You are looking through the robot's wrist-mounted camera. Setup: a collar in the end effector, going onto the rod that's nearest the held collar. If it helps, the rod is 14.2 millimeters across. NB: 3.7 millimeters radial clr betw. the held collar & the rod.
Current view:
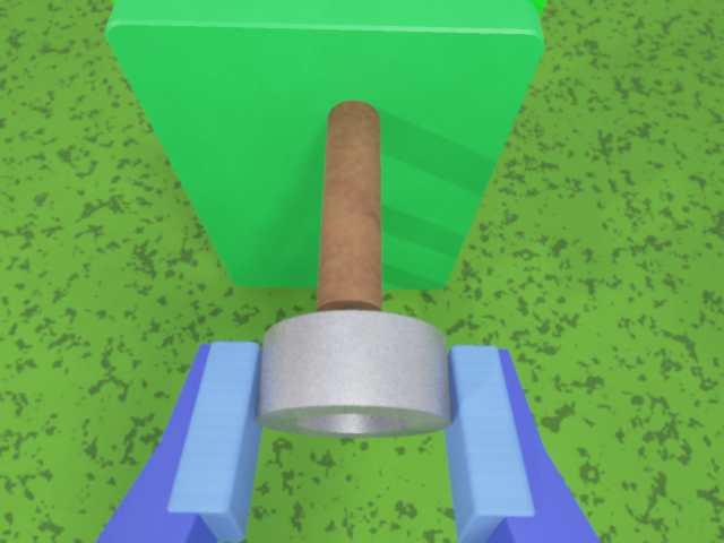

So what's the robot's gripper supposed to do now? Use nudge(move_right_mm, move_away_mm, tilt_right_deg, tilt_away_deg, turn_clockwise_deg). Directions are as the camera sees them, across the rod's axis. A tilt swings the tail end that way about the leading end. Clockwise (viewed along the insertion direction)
nudge(-1.3, 0.9, 0, 0, 0)
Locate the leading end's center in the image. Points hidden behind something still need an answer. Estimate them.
(354, 343)
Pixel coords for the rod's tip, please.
(349, 313)
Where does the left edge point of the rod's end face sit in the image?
(316, 312)
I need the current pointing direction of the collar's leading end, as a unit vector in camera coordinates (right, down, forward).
[0.01, -0.89, 0.45]
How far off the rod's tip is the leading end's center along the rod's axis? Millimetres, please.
7.0 mm
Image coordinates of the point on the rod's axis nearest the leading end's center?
(348, 344)
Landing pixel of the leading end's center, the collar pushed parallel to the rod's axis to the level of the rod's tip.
(355, 311)
